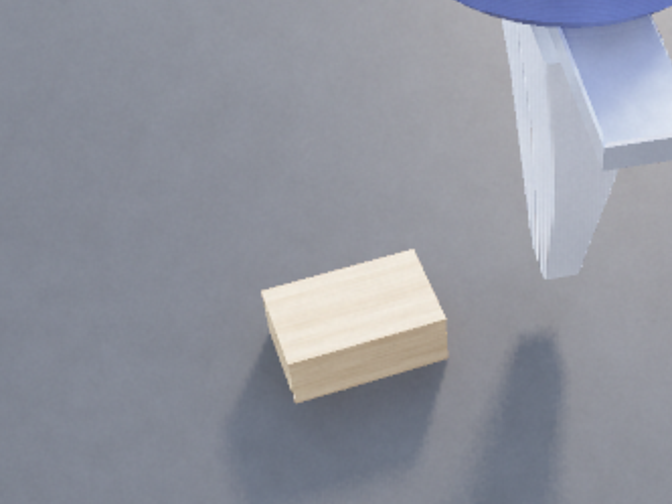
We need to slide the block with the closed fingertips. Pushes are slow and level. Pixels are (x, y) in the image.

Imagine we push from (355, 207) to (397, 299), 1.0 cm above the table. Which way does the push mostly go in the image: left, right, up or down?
down

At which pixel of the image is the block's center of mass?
(355, 325)

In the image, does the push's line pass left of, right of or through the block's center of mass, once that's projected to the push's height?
Right of it

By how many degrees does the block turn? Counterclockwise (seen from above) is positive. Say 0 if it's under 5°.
-37
